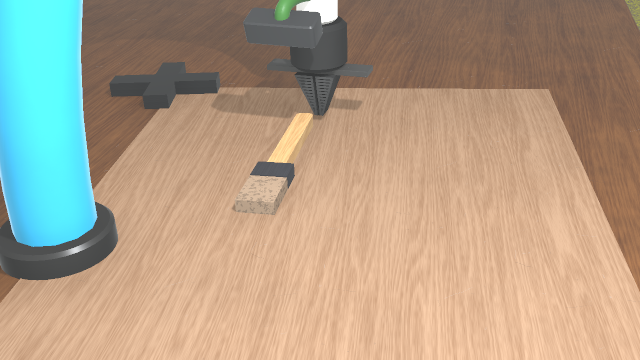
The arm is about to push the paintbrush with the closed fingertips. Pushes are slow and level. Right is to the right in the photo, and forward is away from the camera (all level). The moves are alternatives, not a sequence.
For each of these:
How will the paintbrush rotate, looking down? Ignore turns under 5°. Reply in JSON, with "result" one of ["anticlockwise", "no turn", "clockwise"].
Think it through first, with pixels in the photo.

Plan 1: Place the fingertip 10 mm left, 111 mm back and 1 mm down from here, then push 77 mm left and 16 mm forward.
Center of mass: (279, 163)
Path: (310, 158) to (230, 154)
Looking along the push, its line passes 13 mm right of the center of mass.
Pushing on the right turns it counterclockwise.
Answer: {"result": "anticlockwise"}

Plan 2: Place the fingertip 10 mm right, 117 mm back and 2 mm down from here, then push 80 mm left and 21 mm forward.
Center of mass: (279, 163)
Path: (332, 161) to (248, 155)
Looking along the push, its line passes 14 mm right of the center of mass.
Pushing on the right turns it counterclockwise.
Answer: {"result": "anticlockwise"}

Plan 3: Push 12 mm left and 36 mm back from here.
Center of mass: (279, 163)
Path: (321, 112) to (309, 126)
Looking along the push, its line passes 1 mm right of the center of mass.
That leaves almost no lever to turn it.
Answer: {"result": "no turn"}

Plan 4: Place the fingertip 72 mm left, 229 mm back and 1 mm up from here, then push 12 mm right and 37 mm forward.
Center of mass: (279, 163)
Path: (231, 224) to (250, 201)
Looking along the push, its line passes 3 mm right of the center of mass.
That leaves almost no lever to turn it.
Answer: {"result": "no turn"}

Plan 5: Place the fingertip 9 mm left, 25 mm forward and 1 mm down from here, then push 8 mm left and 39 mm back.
Center of mass: (279, 163)
Path: (313, 105) to (305, 119)
The line of the push goes through the center of mass.
That leaves almost no lever to turn it.
Answer: {"result": "no turn"}

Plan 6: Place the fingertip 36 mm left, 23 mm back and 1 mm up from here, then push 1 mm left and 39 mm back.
Center of mass: (279, 163)
Path: (287, 121) to (284, 136)
The line of the push goes through the center of mass.
That leaves almost no lever to turn it.
Answer: {"result": "no turn"}
